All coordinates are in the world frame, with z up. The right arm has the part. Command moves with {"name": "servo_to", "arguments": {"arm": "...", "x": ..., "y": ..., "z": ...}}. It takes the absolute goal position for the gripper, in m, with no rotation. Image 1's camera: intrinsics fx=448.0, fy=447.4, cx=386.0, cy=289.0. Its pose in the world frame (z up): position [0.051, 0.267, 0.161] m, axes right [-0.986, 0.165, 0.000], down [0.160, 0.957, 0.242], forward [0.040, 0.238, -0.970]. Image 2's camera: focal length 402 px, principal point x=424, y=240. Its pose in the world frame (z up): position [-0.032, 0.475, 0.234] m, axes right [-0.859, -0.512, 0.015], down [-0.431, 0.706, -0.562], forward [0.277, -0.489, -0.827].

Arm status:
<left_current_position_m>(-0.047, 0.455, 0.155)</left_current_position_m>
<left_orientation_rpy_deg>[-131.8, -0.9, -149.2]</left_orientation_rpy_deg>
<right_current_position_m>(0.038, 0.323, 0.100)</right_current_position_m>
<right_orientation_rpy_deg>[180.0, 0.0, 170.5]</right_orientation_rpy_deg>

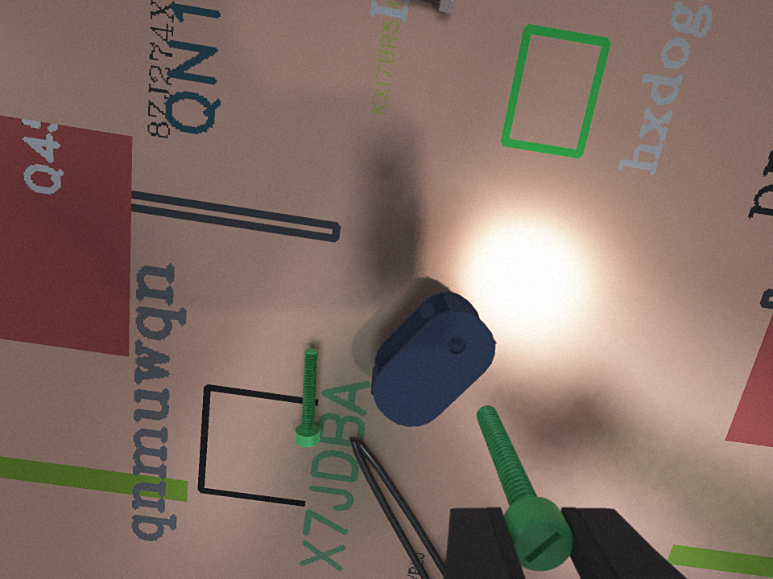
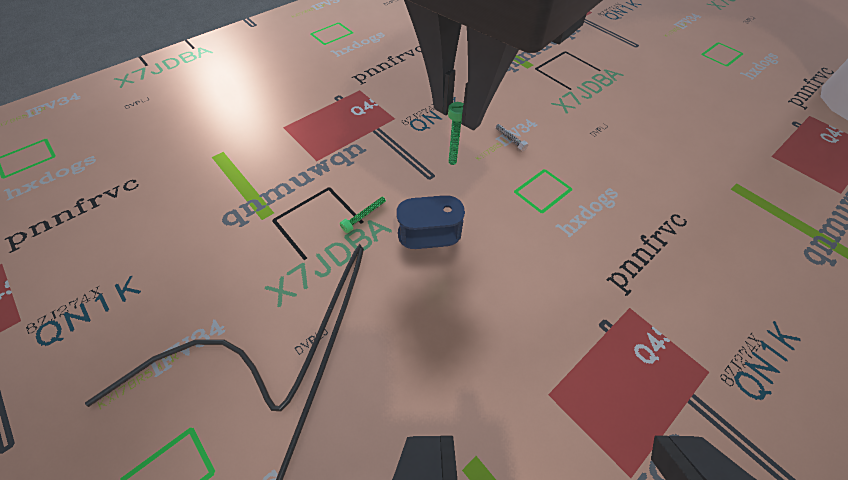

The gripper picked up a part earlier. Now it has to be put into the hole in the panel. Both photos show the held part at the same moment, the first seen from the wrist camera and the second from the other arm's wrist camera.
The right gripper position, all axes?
(0.038, 0.323, 0.100)
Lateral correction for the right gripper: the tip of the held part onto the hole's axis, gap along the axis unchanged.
{"name": "servo_to", "arguments": {"arm": "right", "x": 0.038, "y": 0.323, "z": 0.100}}
